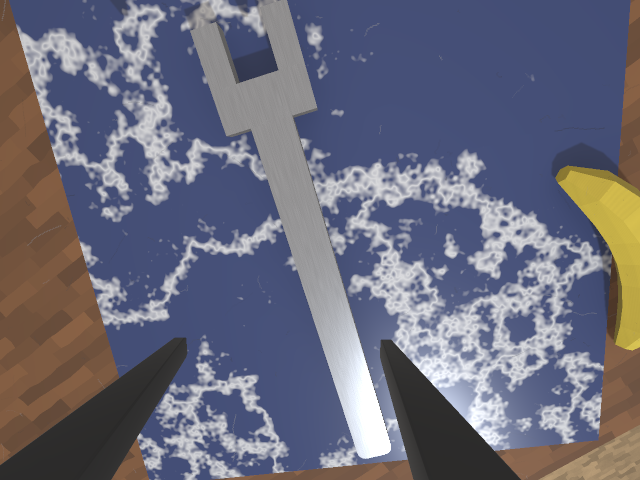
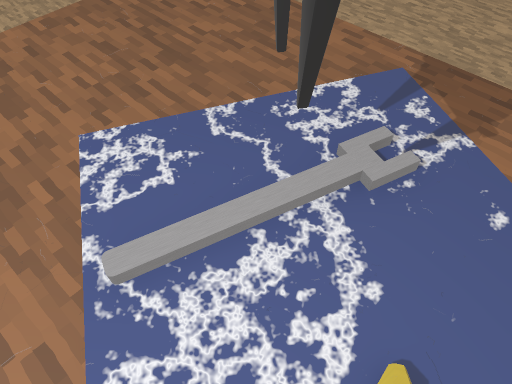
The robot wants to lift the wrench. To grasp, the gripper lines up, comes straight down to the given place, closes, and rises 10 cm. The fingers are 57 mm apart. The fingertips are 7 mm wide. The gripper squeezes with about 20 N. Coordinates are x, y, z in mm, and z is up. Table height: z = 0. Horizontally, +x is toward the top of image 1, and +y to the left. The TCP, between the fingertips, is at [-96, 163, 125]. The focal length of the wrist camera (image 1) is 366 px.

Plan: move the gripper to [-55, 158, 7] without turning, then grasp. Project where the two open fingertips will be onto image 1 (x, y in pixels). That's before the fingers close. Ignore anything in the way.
[261, 176] and [359, 177]

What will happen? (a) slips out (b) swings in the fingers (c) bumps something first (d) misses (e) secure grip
b
